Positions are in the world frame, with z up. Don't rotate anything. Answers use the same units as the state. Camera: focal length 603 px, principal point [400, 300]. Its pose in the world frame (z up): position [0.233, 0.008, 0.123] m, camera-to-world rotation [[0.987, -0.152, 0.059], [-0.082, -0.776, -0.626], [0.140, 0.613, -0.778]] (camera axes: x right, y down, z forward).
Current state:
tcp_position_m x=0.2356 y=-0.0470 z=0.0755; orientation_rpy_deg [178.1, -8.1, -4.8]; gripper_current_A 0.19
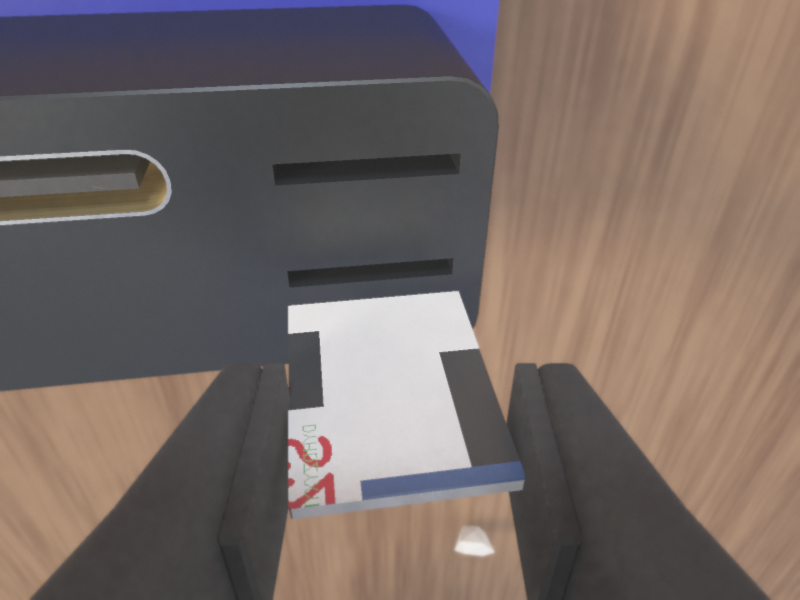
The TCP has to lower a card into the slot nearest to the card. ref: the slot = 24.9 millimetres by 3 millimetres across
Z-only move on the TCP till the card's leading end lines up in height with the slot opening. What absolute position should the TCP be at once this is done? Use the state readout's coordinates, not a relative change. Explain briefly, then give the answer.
Now at x=0.2356 y=-0.0470 z=0.0755
Move by x=0.0000 y=0.0000 z=-0.0071
x: 0.2356 + 0.0000 = 0.2356
y: -0.0470 + 0.0000 = -0.0470
z: 0.0755 - 0.0071 = 0.0684
Answer: x=0.2356 y=-0.0470 z=0.0684

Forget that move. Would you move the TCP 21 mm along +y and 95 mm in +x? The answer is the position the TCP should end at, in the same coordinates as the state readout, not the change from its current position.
x=0.3306 y=-0.0260 z=0.0755
